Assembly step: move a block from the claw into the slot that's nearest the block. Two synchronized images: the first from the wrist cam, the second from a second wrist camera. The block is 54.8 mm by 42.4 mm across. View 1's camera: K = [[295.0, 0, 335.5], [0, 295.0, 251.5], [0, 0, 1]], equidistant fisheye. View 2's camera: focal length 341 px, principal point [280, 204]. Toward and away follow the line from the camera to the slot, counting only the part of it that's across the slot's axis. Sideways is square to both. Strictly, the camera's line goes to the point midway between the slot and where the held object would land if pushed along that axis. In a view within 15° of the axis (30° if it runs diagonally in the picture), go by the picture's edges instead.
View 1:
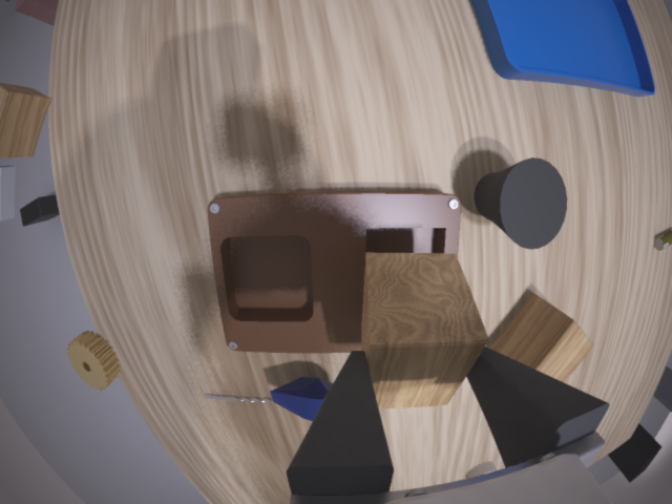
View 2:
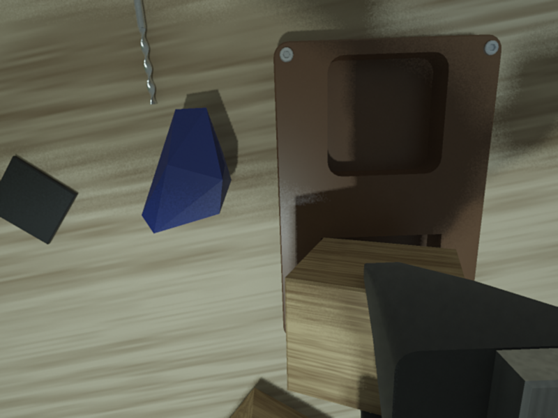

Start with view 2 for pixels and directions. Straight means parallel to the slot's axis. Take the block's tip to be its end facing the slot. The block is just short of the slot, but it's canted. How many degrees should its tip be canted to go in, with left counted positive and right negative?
+17°
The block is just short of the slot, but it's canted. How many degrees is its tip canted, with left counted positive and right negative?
-17°
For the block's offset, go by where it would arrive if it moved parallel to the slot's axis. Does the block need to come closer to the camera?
No.
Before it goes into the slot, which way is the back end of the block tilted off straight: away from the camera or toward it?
The back end is tilted 15° toward the camera.
